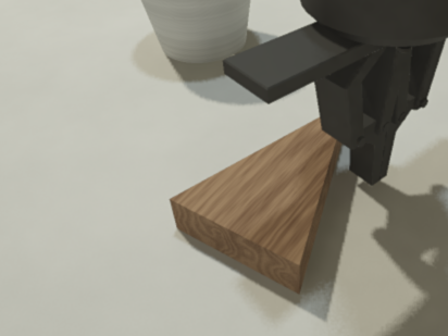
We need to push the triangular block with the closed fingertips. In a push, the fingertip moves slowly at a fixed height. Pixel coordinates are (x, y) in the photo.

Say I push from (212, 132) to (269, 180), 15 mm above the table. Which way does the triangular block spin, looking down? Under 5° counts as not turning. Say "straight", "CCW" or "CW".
straight
